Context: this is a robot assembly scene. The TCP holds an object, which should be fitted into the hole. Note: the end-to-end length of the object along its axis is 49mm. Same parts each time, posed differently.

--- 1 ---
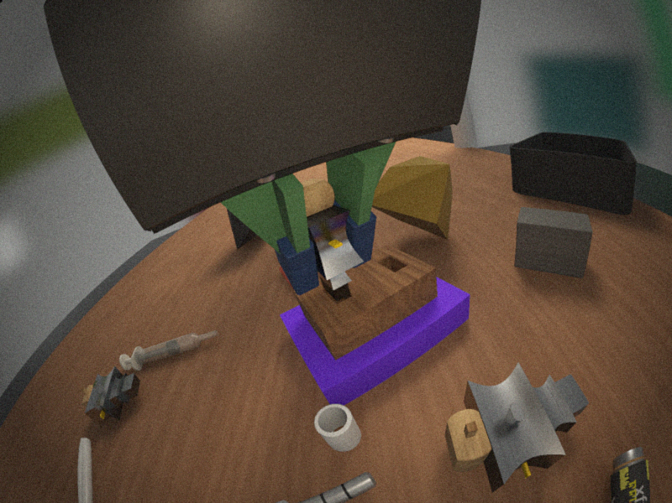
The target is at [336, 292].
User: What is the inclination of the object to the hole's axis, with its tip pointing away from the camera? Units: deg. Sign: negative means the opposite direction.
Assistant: 0
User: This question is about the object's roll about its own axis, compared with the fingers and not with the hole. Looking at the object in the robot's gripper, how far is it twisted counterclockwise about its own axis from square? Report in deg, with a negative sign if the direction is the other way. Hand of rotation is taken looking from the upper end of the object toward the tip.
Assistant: 0
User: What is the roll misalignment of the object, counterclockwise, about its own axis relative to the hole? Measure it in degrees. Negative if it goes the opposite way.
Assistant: 0
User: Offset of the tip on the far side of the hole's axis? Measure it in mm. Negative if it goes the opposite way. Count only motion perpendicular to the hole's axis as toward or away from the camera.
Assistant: -0.1
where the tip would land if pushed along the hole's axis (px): [337, 292]
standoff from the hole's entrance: 0.4 mm

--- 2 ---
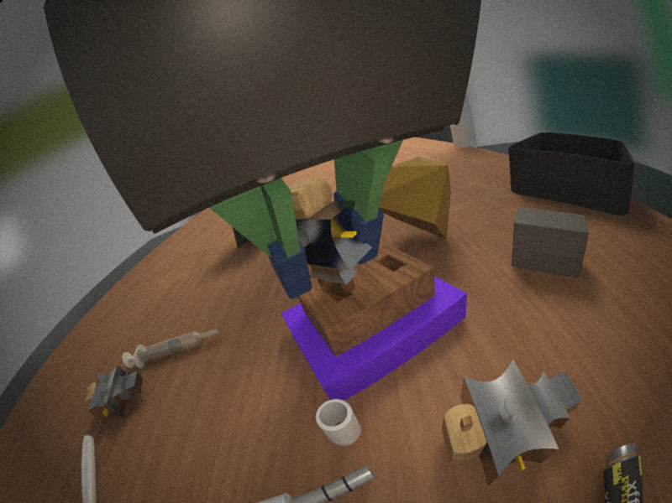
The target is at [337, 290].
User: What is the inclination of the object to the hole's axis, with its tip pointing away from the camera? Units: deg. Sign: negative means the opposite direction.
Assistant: 0
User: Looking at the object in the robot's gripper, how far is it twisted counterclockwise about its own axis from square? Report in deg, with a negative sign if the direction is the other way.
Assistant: 24
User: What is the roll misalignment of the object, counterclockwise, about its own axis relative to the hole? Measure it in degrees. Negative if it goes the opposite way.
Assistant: 25
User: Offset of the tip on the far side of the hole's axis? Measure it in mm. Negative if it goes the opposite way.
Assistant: -2.8
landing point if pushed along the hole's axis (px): [340, 293]
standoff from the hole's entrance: 1.8 mm

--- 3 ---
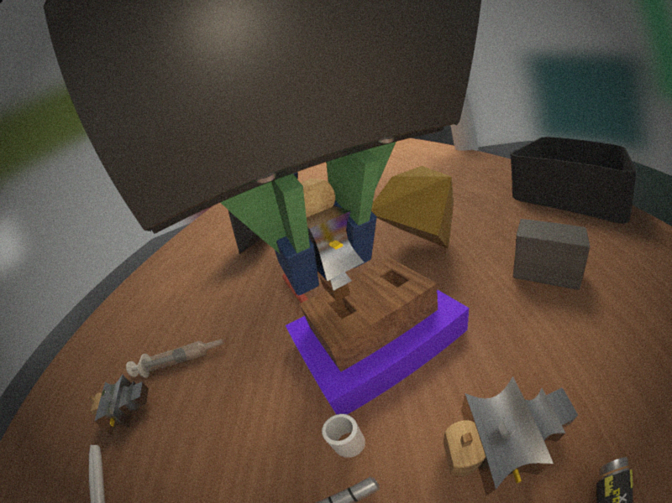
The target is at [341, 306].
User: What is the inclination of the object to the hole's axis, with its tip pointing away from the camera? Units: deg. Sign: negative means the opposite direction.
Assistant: 0
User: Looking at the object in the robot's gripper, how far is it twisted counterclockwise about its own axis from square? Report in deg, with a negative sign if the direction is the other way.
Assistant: 0
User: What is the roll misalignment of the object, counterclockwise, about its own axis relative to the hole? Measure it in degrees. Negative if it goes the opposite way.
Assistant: 0
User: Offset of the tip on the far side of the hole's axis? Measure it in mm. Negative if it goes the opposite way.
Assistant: 0.0
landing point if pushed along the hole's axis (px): [341, 306]
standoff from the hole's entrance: 9.0 mm

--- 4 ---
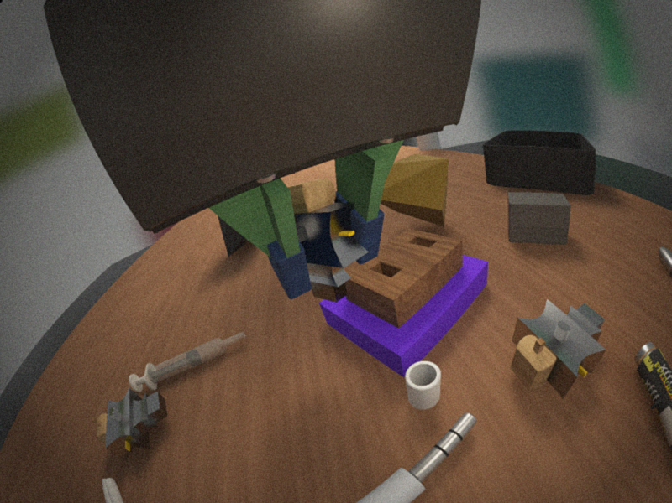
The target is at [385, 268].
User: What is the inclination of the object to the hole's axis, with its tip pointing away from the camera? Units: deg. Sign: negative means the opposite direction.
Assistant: -8
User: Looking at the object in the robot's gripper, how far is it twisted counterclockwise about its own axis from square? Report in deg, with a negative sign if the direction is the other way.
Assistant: 24
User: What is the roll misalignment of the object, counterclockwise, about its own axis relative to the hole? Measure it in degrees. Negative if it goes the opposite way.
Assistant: 13
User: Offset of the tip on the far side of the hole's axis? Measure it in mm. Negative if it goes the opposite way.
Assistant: -14.4
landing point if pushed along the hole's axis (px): [331, 301]
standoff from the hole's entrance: 2.8 mm

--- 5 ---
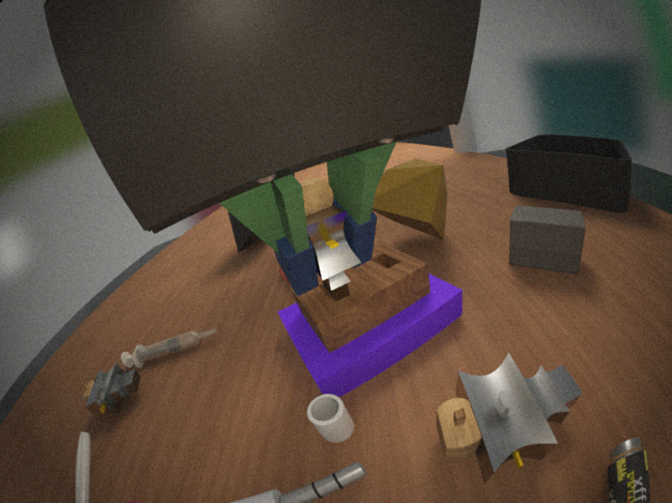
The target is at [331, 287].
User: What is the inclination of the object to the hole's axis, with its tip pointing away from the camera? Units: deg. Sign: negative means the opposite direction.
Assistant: 0
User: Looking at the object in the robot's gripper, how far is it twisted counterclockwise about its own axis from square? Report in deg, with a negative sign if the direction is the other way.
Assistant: -4
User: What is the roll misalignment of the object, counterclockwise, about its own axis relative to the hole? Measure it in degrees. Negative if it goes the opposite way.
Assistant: -4
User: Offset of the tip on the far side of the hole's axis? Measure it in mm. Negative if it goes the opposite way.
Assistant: -5.1
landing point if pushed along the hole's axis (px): [337, 291]
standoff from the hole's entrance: 0.2 mm

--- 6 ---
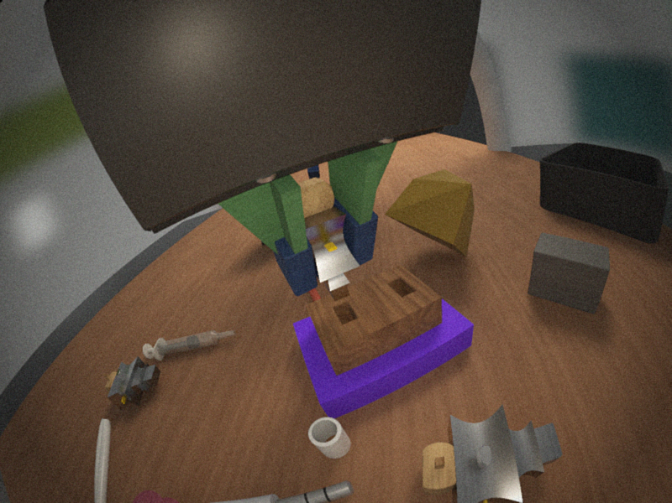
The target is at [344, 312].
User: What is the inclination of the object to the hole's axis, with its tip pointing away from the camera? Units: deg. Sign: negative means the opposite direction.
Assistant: 0
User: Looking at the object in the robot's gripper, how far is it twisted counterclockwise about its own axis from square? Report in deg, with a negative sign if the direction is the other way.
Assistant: -8
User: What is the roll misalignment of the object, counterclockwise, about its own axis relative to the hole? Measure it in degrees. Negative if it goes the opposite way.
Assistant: 0
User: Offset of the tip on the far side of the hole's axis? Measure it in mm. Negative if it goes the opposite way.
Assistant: 0.2
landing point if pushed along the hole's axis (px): [344, 311]
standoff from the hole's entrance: 12.4 mm
